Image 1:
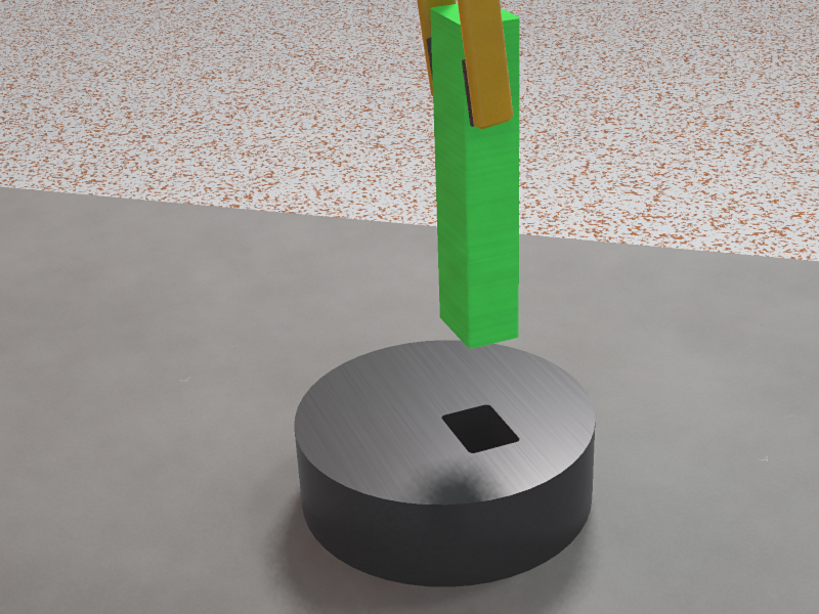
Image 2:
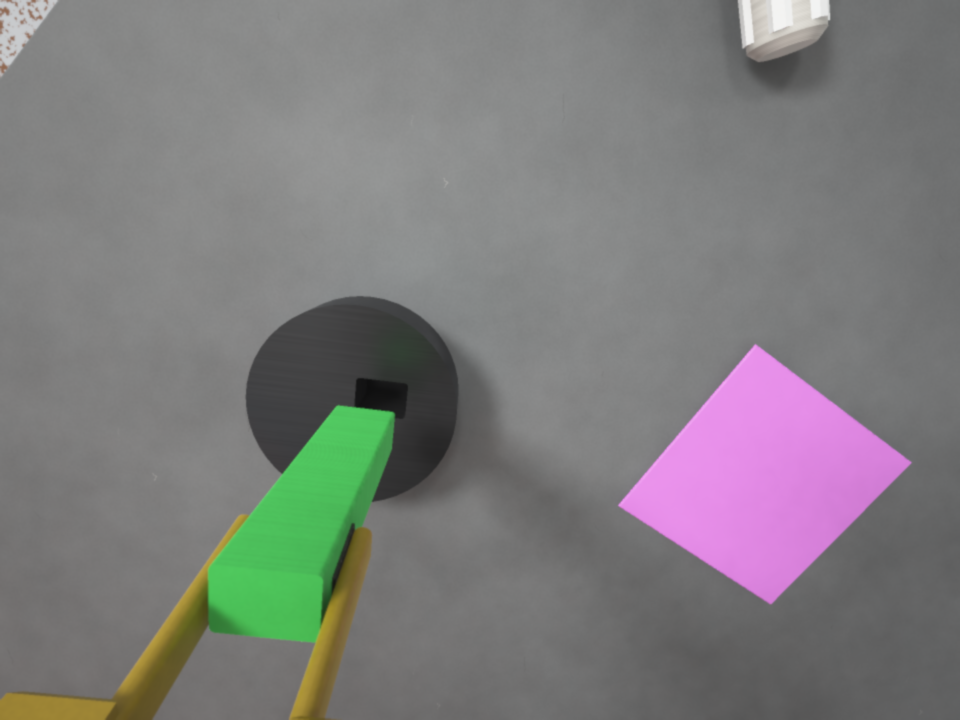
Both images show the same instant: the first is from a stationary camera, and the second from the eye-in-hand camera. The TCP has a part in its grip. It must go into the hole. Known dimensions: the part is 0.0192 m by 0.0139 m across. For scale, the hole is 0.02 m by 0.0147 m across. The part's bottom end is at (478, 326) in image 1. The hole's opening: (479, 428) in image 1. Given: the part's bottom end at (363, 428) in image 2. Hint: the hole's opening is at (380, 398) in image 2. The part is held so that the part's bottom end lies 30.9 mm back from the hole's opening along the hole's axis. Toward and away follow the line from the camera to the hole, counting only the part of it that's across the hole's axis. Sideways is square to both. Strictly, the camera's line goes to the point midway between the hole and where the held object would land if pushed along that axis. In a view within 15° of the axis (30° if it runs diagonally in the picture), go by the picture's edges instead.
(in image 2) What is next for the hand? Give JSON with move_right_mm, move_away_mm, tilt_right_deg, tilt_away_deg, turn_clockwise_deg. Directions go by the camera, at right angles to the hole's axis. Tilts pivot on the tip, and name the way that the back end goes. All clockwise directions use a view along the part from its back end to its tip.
{"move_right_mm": 0.0, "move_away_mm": 0.0, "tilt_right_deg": 0, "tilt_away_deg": 0, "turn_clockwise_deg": 0}

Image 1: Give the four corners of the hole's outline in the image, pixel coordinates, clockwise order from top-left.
(439, 416), (488, 403), (521, 440), (470, 454)

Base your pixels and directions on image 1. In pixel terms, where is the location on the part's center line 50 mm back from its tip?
(475, 139)

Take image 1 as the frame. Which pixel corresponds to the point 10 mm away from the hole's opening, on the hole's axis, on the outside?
(479, 396)

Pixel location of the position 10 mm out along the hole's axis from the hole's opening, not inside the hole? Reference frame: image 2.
(376, 407)

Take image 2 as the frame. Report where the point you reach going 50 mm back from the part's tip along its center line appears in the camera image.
(317, 511)

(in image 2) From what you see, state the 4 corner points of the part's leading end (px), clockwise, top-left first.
(335, 405), (395, 412), (391, 451), (333, 444)

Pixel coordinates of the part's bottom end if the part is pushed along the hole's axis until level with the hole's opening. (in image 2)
(380, 398)

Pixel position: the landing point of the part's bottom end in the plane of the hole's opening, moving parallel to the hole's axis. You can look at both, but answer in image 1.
(479, 428)
